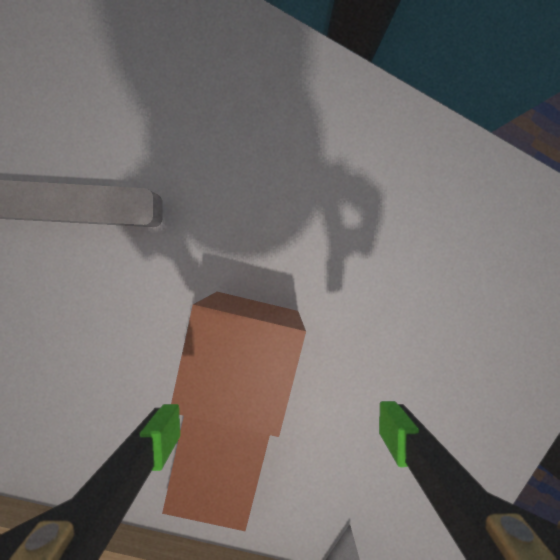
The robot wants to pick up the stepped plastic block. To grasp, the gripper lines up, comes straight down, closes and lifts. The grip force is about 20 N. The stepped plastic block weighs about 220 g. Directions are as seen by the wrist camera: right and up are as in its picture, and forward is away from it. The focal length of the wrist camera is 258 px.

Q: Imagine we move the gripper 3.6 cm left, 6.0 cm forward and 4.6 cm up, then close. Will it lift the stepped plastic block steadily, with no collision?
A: No.

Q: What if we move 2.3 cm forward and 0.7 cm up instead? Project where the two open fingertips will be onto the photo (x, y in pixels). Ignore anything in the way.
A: (199, 377) and (359, 375)

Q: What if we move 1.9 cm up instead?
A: (180, 368) and (378, 366)

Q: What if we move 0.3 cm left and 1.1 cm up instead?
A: (171, 390) and (369, 387)
